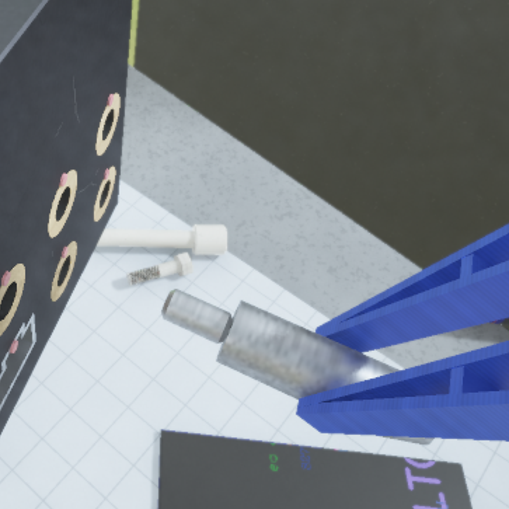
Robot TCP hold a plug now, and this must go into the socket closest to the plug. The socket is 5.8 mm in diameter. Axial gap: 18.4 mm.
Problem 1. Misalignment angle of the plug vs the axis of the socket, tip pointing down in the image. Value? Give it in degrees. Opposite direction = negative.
-5

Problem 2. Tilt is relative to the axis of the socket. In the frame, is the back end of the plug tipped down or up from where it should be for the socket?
down

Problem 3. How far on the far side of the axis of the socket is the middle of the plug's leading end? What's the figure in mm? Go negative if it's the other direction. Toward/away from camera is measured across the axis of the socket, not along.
-2
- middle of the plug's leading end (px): (165,301)
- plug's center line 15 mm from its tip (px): (252,341)
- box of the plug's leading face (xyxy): [160, 291, 170, 312]
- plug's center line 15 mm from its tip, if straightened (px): (255,334)
